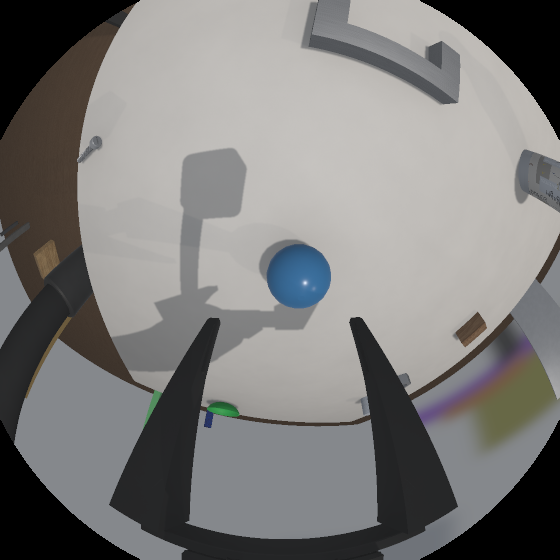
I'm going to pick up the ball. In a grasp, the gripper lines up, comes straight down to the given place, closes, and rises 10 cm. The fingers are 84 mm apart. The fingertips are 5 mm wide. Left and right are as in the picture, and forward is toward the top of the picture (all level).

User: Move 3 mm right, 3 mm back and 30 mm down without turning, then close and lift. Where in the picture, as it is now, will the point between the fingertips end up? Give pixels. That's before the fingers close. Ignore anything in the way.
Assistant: [288, 294]

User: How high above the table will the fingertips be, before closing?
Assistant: 20 mm

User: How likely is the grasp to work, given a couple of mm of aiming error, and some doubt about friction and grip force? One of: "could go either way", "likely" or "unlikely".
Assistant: unlikely

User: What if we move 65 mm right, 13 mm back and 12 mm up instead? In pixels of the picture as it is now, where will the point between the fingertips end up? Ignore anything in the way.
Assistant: [378, 344]

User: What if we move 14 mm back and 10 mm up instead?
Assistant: [284, 346]

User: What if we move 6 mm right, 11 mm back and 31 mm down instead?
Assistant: [292, 300]

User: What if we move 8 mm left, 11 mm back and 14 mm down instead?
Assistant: [273, 316]

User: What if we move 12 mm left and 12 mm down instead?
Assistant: [266, 307]

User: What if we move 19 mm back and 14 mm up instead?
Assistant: [284, 355]

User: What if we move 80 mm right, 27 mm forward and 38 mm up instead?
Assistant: [441, 335]
